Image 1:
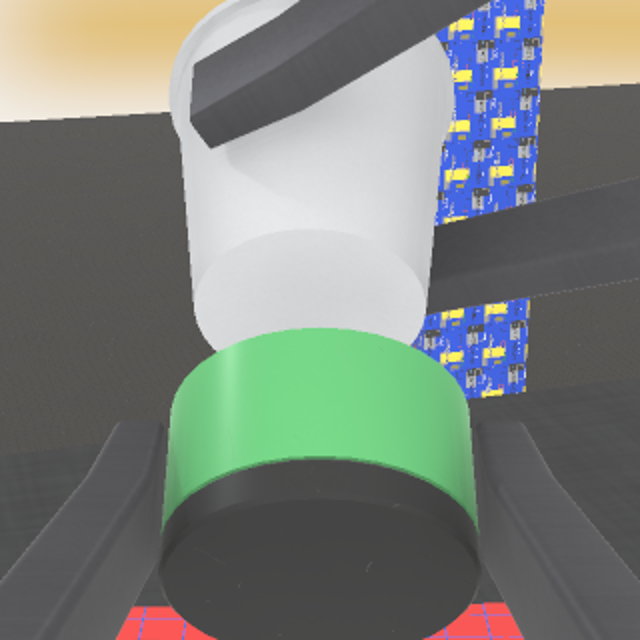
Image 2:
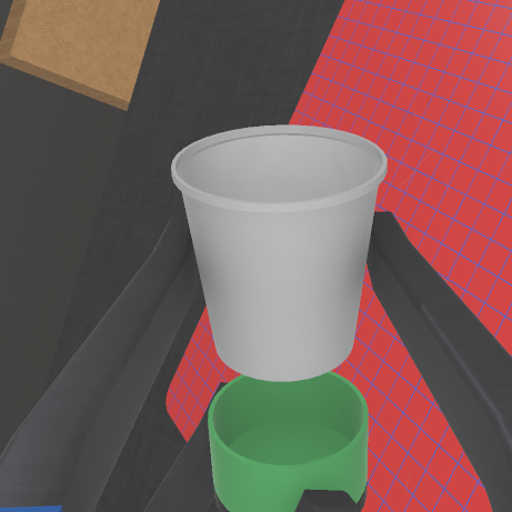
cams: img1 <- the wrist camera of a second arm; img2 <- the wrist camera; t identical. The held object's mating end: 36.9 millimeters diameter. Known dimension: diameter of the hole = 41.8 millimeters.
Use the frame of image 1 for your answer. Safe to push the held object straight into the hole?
Yes. It's lined up and straight, so guide it straight in.
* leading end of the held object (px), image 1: (310, 311)
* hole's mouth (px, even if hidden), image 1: (319, 424)
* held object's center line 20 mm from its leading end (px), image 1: (310, 221)
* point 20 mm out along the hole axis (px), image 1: (319, 323)
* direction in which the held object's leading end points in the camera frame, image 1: [0.00, 0.80, -0.61]
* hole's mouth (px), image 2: (288, 411)
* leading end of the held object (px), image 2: (284, 339)
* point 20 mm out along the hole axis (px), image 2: (285, 351)
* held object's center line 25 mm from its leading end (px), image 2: (281, 256)
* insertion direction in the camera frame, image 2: [0.03, 0.91, 0.42]
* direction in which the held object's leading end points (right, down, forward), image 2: [0.03, 0.91, 0.42]
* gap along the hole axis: 23 mm
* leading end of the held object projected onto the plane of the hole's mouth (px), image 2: (286, 407)
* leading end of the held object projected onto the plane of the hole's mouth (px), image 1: (309, 426)

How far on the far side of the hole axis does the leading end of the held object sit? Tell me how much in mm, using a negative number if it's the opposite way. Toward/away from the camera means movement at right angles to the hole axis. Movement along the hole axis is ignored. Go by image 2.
2

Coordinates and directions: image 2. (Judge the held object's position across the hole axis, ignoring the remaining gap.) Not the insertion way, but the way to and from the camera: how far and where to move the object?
2 mm closer to the camera
